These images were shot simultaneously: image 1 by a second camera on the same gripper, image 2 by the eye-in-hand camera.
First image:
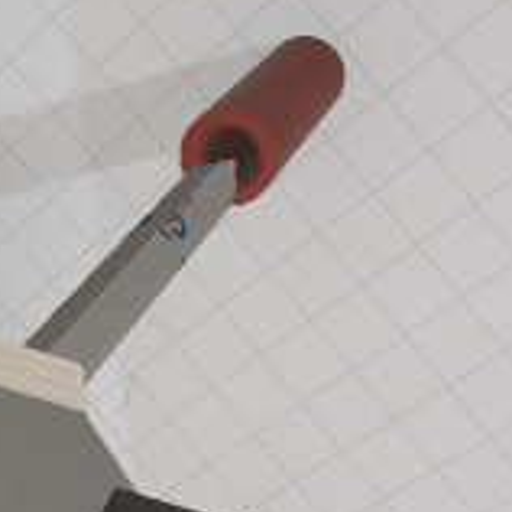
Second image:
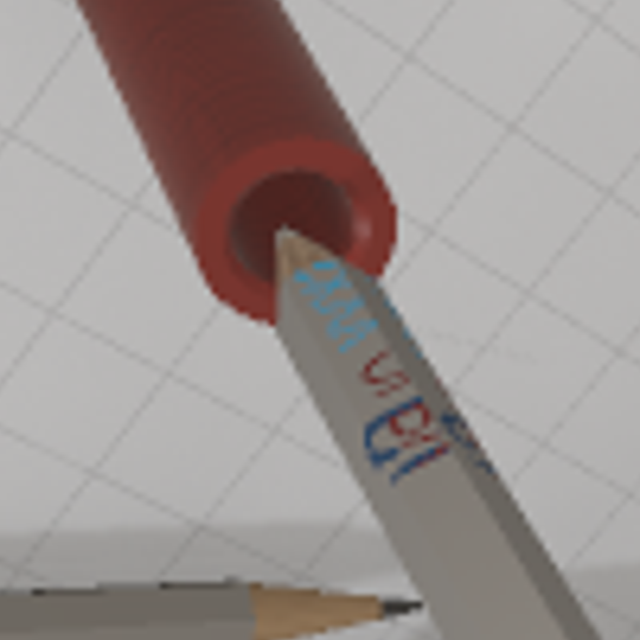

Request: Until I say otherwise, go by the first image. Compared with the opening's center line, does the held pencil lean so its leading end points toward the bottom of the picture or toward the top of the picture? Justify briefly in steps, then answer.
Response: Leading end at (233, 162)
50 mm back along its center line: (108, 304)
If it were straight, that would be at (116, 288)
The difference has a component of 16.9 px toward the bottom of the picture
At about 8.55 px/mm, that's 16.9 / 8.55 = 2.0 mm
Its rear end leans asin(2.0 / 50) = 2° that way, so its leading end points toward the top of the picture
Answer: up
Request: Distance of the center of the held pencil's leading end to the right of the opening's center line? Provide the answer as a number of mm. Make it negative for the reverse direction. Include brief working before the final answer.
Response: Leading end at (233, 162), opening at (227, 158)
Gap along the axis ≈ 0.2 mm
Pushed straight in, it lands at (233, 161)
Its miss has a component of 6.2 px to the right
Scale that way ≈ 7.04 px/mm
Offset = 6.2 / 7.04 = 0.9 mm
Answer: 0.9
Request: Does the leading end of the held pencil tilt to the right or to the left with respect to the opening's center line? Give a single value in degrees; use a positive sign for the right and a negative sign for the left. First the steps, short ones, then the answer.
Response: Leading end at (233, 162)
50 mm back along its center line: (108, 304)
If it were straight, that would be at (116, 288)
The difference has a component of 7.7 px to the left
At about 8.82 px/mm, that's 7.7 / 8.82 = 0.9 mm
Its rear end leans asin(0.9 / 50) = 1° that way, so its leading end points to the right
Answer: 1
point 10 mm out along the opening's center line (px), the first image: (208, 178)
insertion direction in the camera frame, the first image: [0.39, -0.39, 0.83]
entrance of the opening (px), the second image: (297, 234)
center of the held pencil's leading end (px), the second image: (284, 233)
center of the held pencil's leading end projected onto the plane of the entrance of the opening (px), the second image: (283, 231)
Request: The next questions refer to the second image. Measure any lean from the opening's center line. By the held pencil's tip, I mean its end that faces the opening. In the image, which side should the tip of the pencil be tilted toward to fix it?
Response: Right
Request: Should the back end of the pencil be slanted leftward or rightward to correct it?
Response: It should be slanted leftward.
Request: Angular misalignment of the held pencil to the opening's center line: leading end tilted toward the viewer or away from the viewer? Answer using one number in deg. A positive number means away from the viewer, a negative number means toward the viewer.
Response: 2
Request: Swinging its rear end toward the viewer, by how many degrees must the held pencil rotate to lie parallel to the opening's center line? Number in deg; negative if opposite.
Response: -2
